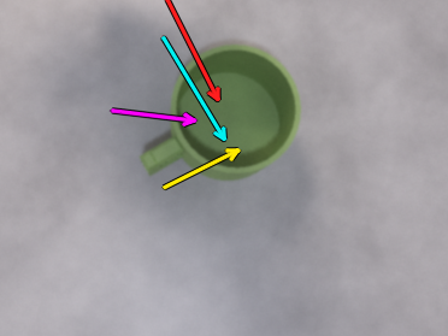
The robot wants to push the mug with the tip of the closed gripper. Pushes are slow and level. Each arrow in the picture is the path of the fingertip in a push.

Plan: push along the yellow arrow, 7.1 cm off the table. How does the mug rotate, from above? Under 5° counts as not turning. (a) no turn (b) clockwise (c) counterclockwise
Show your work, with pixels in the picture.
The push goes from (164, 187) to (237, 150).
In the picture, it goes mostly right.
The center of mass is at (223, 122). Projected to the push's height, it's at (227, 113).
The push's line passes below the center of mass.
Pushing right, below the center of mass, turns it counterclockwise.
Answer: c
